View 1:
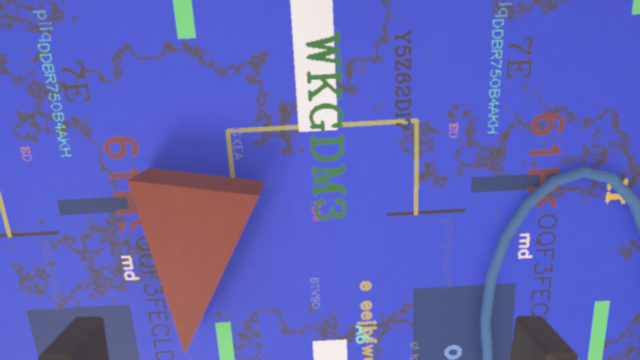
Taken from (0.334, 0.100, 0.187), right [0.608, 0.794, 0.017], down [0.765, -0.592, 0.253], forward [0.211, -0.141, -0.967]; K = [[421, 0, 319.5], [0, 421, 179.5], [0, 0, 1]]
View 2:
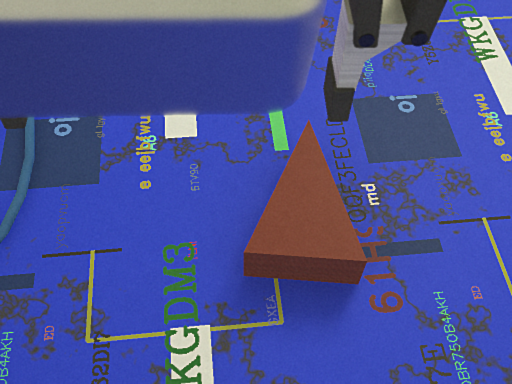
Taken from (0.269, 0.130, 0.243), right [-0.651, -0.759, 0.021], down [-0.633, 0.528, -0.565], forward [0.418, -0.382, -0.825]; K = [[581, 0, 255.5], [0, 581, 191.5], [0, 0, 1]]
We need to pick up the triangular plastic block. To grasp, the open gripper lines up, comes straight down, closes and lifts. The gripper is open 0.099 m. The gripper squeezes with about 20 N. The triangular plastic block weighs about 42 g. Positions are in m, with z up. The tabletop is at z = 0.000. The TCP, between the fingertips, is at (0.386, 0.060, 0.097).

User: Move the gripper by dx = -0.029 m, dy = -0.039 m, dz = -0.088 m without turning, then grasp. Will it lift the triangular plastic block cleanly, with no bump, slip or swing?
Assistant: Yes
